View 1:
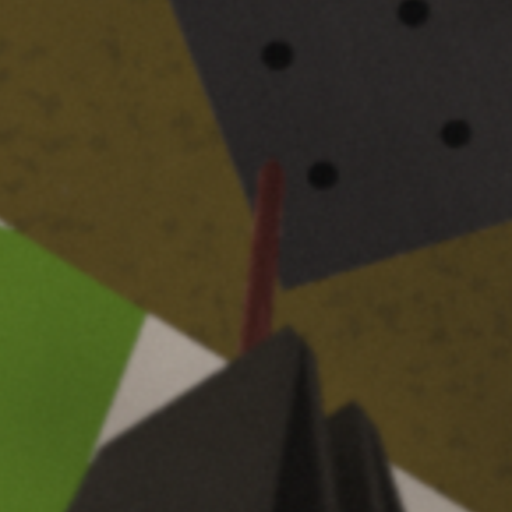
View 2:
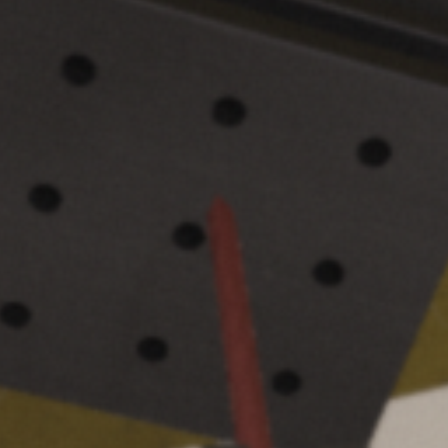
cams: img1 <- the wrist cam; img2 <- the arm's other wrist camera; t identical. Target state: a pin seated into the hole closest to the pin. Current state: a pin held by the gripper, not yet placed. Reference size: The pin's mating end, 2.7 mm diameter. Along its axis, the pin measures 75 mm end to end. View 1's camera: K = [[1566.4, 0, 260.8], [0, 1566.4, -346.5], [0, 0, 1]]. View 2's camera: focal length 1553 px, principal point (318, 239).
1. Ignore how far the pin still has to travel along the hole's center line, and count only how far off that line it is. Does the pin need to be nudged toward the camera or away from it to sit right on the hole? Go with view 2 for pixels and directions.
Away from it
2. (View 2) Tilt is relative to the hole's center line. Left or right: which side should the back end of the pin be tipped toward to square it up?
Left
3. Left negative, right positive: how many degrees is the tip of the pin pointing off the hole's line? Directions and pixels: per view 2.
-7.3°
